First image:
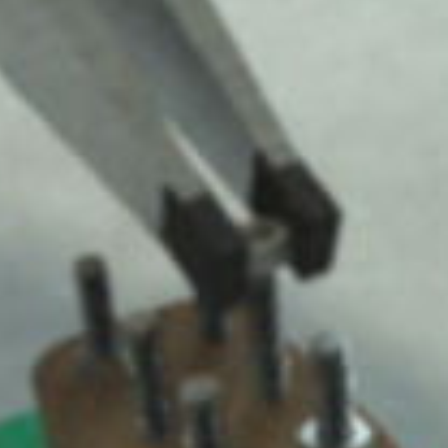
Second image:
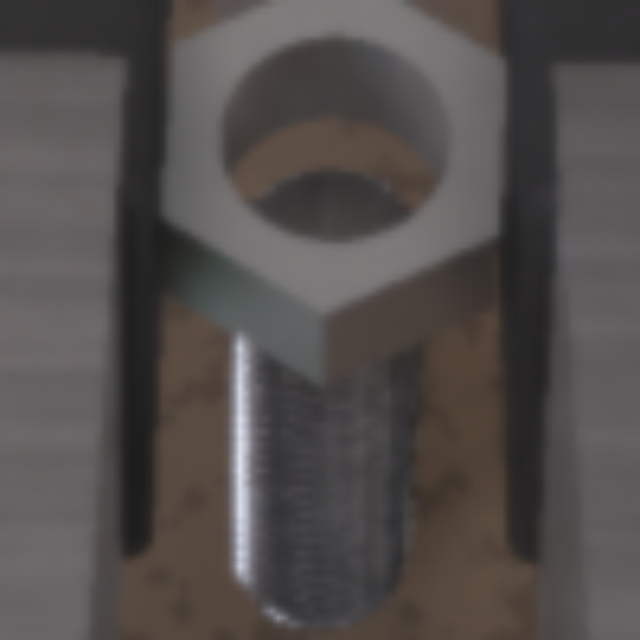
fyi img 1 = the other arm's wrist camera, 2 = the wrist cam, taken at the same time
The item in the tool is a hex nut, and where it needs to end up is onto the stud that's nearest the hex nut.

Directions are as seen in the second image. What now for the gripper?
It's lined up and straight, so slide it straight on.
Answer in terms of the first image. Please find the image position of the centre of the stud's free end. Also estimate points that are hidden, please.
[259, 278]
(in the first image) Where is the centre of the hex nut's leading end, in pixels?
[256, 263]
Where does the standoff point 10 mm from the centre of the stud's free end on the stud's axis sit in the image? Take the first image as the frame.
[253, 221]
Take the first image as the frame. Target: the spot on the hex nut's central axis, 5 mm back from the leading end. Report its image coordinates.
[253, 234]
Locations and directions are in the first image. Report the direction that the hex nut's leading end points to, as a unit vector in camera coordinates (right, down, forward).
[0.13, 0.80, 0.58]
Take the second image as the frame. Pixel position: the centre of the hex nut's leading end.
[332, 219]
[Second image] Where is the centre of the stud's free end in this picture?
[330, 251]
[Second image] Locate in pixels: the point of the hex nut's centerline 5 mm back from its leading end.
[335, 139]
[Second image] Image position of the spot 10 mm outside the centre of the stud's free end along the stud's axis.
[335, 92]
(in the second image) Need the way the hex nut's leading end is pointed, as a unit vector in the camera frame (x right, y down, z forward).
[-0.03, 0.56, 0.83]
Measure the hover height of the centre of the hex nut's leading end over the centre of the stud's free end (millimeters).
3 mm
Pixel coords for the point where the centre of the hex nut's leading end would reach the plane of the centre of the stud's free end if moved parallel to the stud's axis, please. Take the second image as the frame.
[331, 260]
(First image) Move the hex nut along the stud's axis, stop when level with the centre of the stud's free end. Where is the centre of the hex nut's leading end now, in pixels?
[258, 277]
